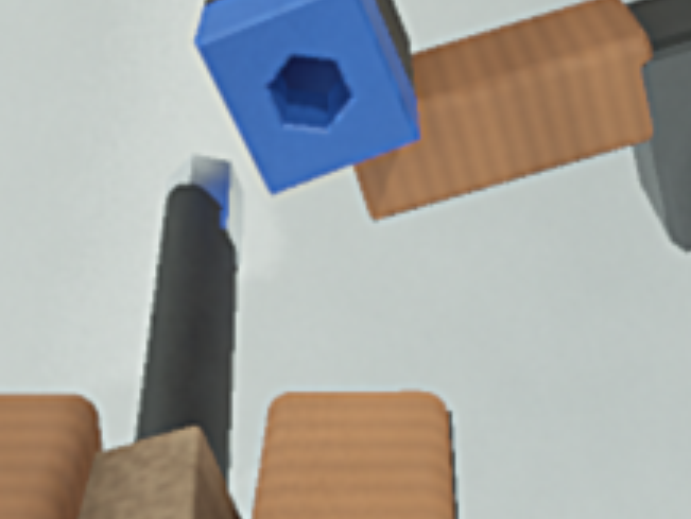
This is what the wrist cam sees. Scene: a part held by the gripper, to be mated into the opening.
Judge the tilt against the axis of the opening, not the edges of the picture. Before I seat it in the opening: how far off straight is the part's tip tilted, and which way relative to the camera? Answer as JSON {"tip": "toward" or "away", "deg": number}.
{"tip": "toward", "deg": 3}
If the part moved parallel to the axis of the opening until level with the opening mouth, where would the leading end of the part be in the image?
(206, 182)
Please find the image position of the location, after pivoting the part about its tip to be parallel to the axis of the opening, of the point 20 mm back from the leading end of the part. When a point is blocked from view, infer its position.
(180, 312)
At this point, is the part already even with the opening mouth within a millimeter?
Yes
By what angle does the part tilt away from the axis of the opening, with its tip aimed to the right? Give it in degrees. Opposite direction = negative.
-3
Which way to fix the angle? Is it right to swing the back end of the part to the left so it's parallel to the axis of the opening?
Yes
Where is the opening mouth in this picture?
(309, 93)
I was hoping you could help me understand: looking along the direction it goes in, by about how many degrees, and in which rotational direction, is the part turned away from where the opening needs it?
6° clockwise
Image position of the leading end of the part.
(206, 184)
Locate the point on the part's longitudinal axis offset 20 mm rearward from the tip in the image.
(194, 328)
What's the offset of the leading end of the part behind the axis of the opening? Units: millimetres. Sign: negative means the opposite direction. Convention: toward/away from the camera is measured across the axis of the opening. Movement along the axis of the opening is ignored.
8.8
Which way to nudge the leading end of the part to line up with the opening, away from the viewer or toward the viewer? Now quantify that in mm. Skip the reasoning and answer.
Toward, 8.8 mm
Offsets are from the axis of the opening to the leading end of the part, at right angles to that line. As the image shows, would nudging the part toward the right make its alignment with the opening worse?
No
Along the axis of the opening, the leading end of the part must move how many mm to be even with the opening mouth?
0.4 mm
